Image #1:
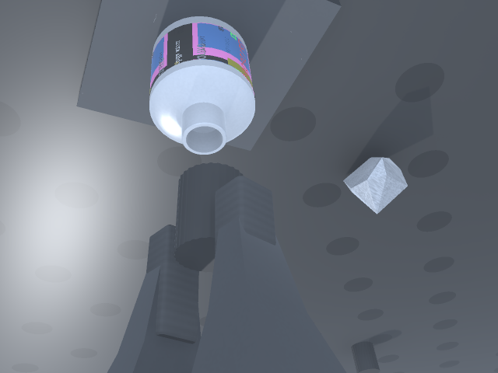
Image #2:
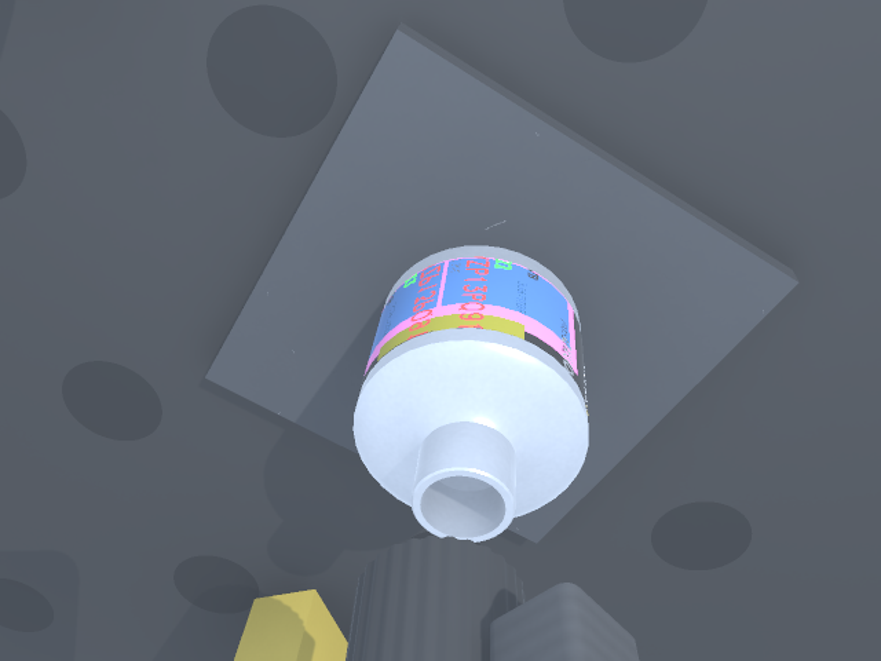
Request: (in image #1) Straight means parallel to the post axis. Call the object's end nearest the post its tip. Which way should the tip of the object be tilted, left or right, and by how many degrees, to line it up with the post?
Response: Left, 3 degrees
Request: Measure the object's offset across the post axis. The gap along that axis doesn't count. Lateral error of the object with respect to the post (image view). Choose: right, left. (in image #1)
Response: Right
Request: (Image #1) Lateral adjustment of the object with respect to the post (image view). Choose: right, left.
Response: Left
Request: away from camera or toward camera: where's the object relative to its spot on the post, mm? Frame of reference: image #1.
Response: away from camera, 1.7 mm
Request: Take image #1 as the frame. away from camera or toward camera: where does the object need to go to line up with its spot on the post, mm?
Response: toward camera, 1.7 mm
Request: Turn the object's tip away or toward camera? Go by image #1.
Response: away
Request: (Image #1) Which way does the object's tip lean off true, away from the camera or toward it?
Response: Toward
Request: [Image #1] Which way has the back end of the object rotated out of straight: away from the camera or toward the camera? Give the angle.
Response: Away from the camera, 4°
